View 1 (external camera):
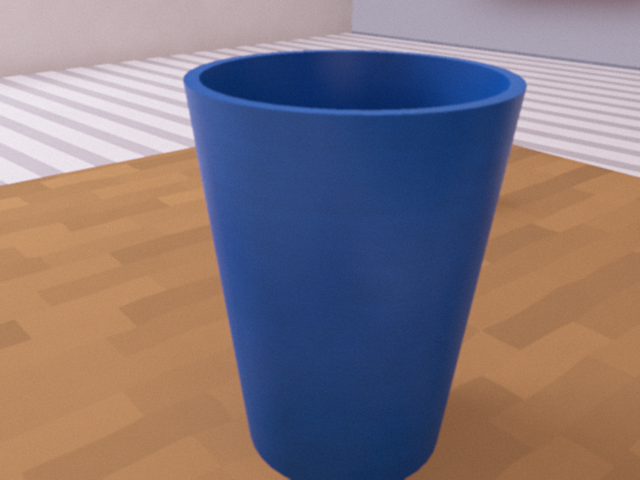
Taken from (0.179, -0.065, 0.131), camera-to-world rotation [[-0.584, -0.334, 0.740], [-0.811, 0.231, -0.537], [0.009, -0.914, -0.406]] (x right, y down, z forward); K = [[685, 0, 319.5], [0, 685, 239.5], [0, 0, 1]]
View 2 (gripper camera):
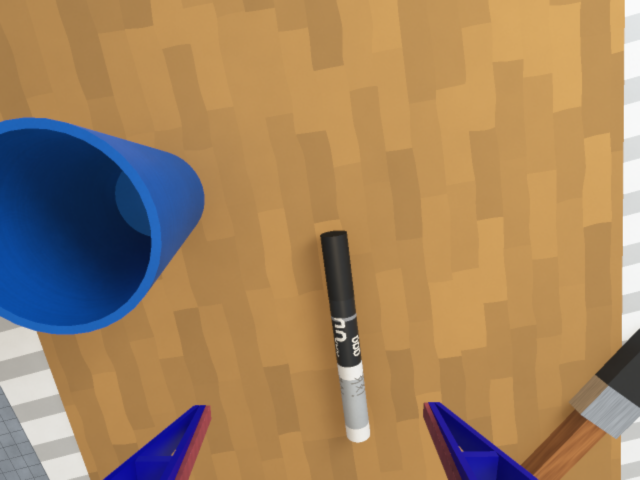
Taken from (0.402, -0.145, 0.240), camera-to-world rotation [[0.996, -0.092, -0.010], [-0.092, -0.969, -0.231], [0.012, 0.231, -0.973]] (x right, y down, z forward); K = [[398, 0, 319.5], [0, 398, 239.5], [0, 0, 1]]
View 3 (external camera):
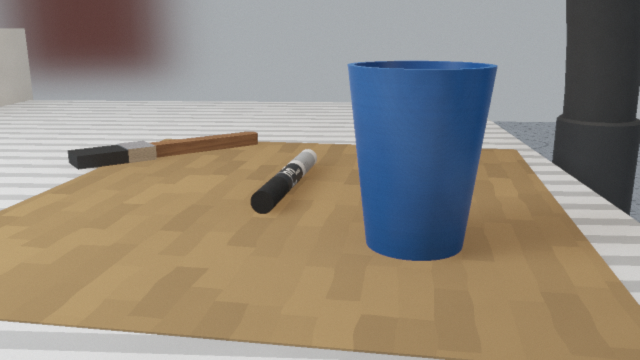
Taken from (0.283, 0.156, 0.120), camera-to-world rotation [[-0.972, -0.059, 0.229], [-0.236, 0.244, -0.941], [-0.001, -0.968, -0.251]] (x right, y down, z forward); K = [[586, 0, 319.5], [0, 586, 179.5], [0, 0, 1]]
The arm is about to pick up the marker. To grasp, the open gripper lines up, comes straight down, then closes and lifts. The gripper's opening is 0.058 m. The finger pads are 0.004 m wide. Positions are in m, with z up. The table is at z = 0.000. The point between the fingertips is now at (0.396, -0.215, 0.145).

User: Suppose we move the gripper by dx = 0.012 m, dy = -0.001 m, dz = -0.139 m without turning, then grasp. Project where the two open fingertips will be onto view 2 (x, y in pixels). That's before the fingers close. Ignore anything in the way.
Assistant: (287, 264) and (382, 263)

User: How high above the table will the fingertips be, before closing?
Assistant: 0.006 m

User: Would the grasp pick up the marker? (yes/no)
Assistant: yes

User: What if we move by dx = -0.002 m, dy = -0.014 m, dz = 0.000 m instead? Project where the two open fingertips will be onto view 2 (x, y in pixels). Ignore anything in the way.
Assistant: (212, 455) and (417, 452)
